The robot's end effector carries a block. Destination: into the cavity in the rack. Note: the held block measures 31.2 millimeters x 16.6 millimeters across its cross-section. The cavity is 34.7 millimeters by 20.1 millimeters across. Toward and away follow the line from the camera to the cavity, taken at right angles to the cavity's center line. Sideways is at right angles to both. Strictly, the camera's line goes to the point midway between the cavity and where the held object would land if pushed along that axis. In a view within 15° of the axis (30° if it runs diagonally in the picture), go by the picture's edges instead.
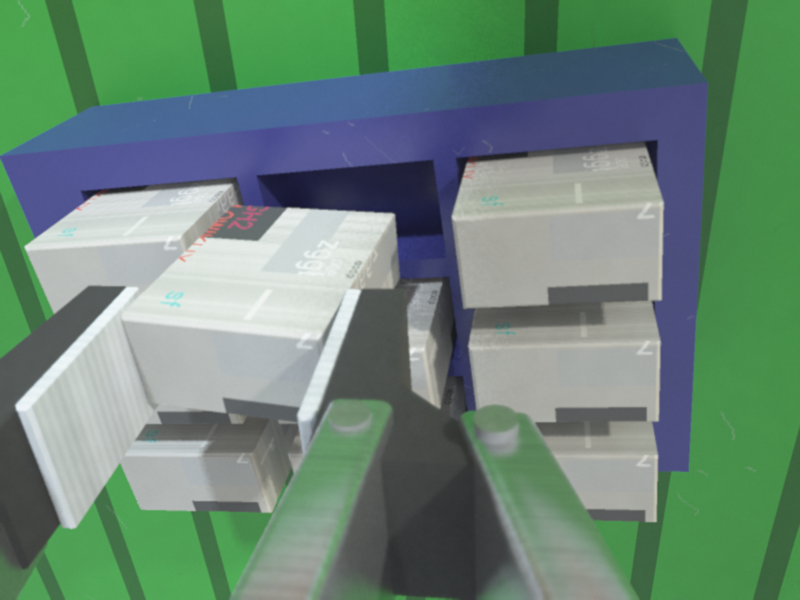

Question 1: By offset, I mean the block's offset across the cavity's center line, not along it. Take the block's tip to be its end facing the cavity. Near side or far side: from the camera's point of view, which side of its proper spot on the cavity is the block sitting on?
Far side
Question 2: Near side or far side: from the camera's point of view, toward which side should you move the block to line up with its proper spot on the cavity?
Near side
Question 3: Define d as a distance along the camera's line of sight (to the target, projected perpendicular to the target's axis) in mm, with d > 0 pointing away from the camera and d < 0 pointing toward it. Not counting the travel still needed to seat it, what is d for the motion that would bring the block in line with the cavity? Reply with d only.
-4.9
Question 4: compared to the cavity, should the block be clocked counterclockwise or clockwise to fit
counterclockwise
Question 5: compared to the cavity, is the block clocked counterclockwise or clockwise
clockwise
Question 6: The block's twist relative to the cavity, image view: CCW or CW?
CW
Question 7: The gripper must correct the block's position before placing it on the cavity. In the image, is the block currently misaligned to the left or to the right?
To the left
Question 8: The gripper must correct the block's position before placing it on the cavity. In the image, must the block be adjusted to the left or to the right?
To the right
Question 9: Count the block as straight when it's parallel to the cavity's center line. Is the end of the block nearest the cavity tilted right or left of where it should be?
right
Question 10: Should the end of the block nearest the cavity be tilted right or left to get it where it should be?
left
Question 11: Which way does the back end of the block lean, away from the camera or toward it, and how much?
Away from the camera, 4 degrees.
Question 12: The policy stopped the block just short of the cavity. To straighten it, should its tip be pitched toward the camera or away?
Its tip should be pitched away from the camera.
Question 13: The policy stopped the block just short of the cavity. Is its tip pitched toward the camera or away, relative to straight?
Its tip is pitched toward the camera.
